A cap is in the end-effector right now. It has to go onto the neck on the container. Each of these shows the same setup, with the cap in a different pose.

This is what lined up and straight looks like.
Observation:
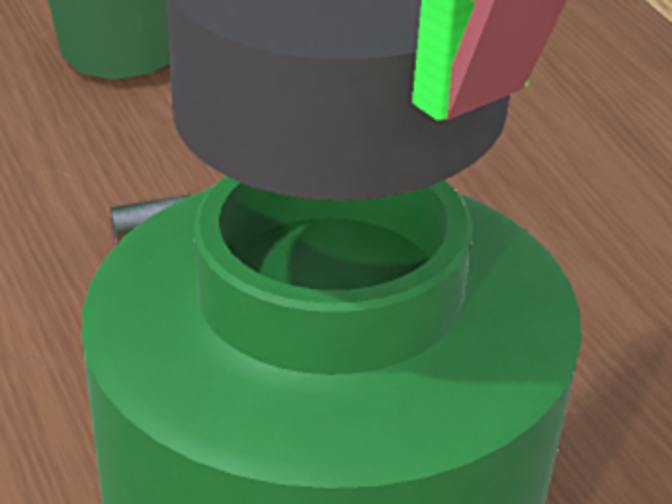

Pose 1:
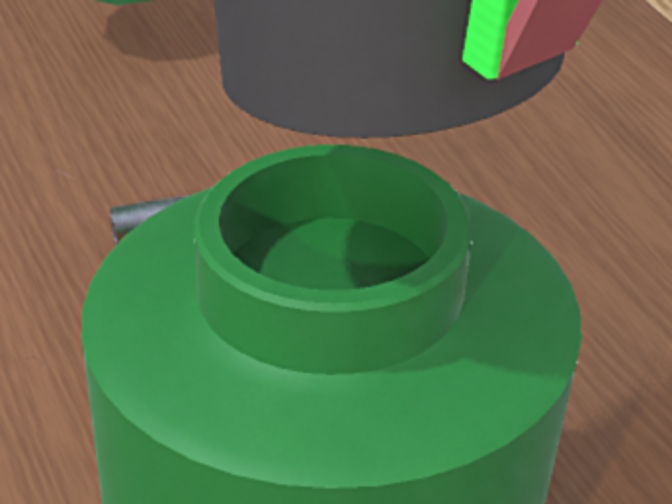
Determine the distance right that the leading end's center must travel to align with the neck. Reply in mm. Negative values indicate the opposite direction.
-9
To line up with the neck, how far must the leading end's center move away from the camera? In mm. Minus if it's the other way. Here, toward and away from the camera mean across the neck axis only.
-3
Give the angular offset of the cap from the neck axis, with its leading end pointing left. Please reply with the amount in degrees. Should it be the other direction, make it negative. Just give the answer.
-5
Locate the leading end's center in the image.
[389, 61]
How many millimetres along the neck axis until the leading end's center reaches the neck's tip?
31 mm

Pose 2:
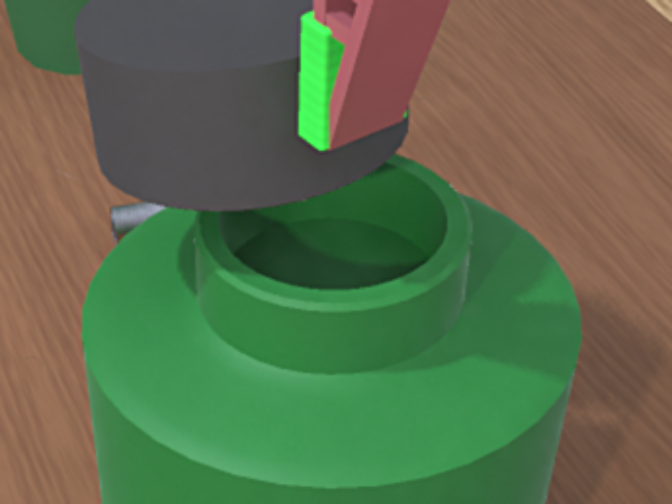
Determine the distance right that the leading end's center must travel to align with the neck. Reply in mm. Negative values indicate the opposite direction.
16
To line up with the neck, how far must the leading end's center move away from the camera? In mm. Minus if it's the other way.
-9
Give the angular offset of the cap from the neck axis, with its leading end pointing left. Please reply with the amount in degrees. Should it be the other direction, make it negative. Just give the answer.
-6
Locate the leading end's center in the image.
[251, 136]
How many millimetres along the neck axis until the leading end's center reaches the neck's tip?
12 mm

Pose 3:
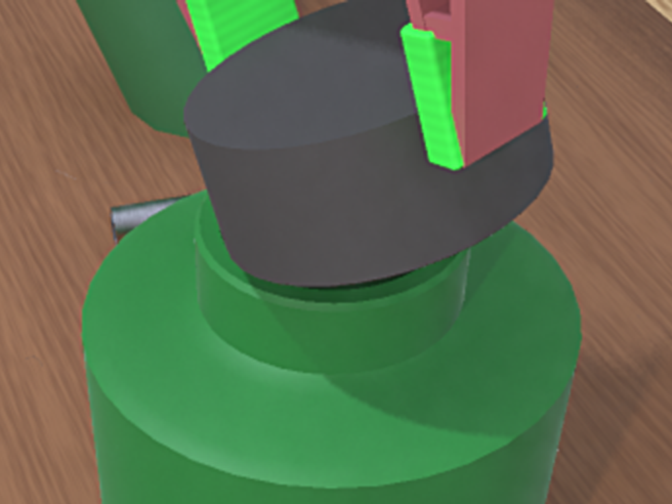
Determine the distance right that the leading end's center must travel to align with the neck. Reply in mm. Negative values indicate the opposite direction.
-9
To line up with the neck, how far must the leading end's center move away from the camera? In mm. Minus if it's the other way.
11
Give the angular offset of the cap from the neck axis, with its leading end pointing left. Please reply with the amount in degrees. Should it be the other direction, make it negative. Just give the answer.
-17
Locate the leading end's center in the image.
[384, 195]
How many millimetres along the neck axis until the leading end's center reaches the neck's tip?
13 mm

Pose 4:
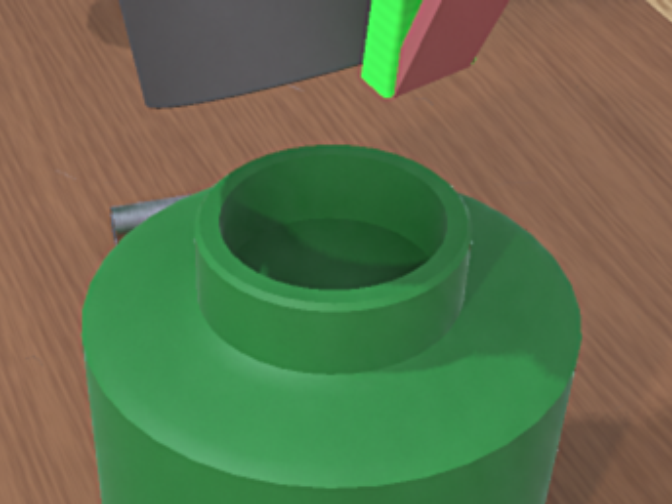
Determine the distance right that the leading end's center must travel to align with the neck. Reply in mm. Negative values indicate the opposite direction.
6
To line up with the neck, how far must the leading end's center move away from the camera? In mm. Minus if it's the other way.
-2
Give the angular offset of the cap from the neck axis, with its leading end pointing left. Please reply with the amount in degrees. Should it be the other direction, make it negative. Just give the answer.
-14
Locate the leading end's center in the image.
[308, 62]
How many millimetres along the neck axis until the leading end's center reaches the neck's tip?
31 mm

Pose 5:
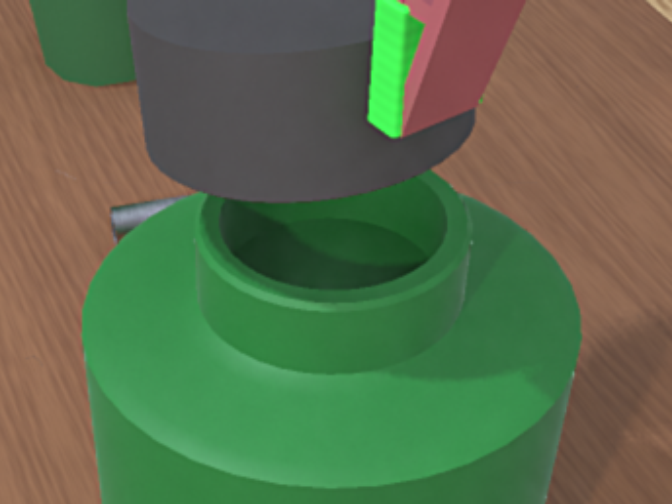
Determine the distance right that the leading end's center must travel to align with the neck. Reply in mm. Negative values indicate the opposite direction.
5
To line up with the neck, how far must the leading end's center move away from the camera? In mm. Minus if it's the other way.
1
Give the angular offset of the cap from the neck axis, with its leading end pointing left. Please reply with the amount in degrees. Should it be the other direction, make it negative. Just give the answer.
-5
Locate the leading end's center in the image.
[308, 124]
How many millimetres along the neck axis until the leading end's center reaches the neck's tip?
21 mm
